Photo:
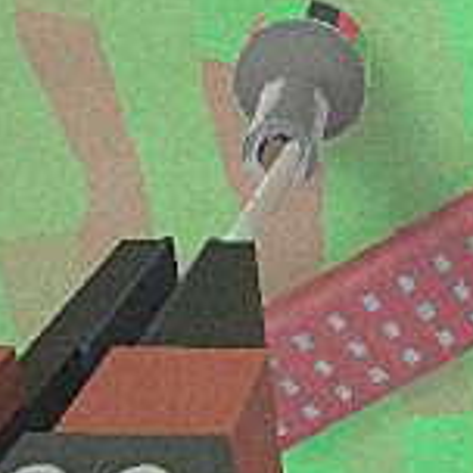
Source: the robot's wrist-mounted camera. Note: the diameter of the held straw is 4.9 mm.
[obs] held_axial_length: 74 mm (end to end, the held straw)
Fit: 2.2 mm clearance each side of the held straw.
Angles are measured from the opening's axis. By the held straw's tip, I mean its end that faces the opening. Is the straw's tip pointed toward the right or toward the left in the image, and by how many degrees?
Toward the right, 7°
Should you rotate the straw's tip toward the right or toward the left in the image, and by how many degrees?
Toward the left, 7°
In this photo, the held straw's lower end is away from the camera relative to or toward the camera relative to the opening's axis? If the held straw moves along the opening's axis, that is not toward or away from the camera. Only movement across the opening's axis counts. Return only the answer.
Toward
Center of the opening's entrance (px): (280, 155)
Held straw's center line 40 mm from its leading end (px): (244, 237)
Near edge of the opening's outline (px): (285, 135)
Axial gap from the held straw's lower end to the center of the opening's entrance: 0 mm
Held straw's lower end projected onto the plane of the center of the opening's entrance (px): (296, 151)
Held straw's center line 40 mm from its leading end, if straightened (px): (275, 238)
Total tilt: 7°
